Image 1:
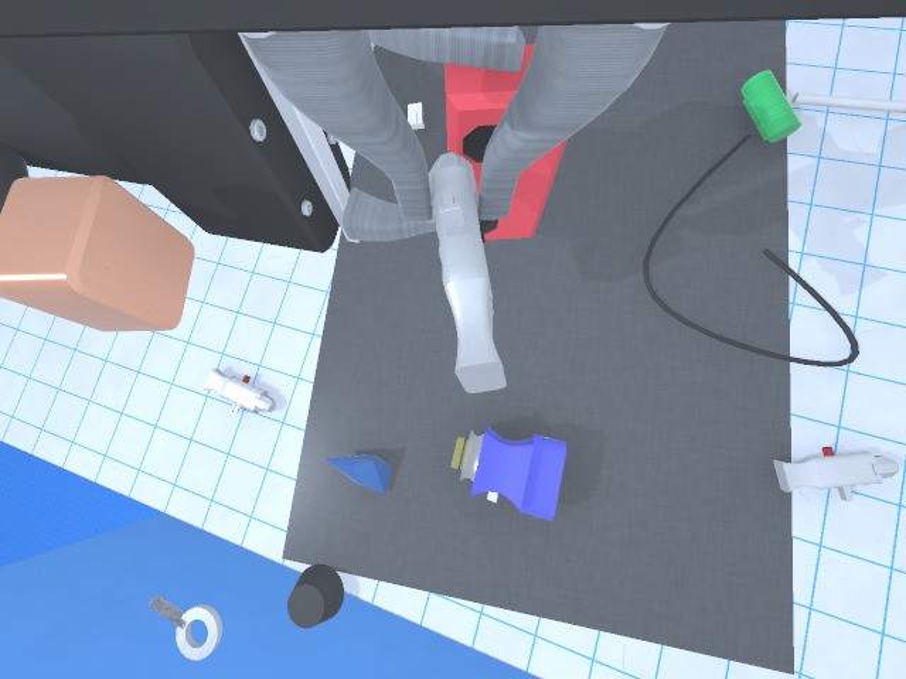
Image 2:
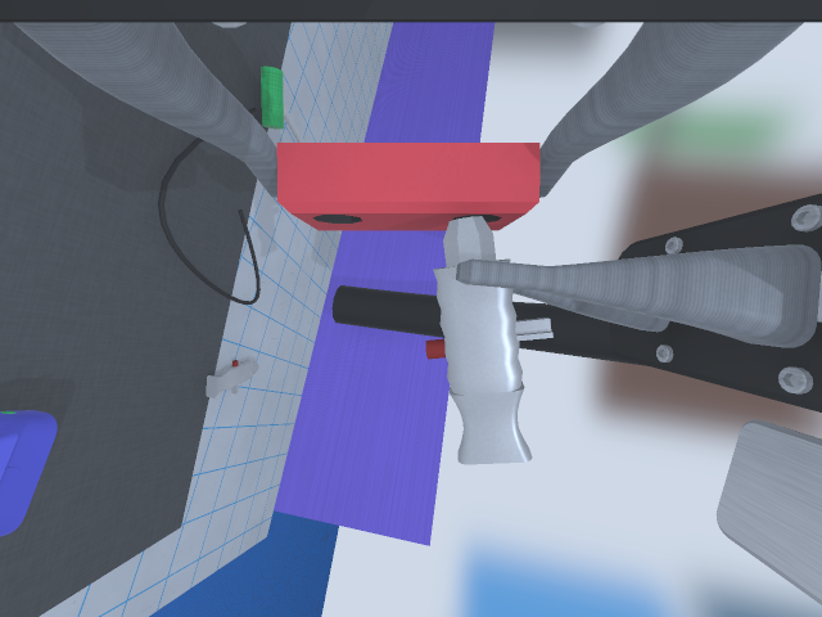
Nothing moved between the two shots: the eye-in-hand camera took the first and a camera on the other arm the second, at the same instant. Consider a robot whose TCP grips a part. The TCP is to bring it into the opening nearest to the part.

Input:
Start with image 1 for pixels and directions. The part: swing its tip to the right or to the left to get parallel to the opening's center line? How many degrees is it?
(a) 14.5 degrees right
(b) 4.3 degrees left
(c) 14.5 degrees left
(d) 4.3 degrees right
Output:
d
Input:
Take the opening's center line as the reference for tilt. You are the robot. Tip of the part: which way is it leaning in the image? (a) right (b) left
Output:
b
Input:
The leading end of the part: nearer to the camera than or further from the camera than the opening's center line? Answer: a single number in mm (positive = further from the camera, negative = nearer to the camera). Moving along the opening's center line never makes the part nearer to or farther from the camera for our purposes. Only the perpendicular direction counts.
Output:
4
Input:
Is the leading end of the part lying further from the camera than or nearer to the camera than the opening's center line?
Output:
further
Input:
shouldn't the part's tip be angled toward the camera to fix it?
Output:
yes
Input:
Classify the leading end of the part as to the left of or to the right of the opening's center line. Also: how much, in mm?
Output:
left, 10 mm
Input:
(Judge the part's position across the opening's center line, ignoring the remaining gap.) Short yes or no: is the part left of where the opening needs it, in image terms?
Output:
Yes
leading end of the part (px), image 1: [449, 165]
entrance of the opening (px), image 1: [487, 144]
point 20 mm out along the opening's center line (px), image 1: [493, 213]
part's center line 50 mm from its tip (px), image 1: [476, 339]
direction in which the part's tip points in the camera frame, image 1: [-0.11, -0.90, 0.43]
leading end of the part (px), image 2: [465, 219]
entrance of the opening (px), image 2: [476, 219]
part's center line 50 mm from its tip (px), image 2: [489, 421]
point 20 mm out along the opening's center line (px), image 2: [475, 295]
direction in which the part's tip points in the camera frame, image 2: [-0.14, -0.99, -0.10]
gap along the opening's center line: 2 mm
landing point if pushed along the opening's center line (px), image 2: [465, 211]
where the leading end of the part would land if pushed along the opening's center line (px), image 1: [449, 159]
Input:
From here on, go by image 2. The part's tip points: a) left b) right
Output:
a
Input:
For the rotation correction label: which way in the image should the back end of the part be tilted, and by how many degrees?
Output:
Left, 7.1°
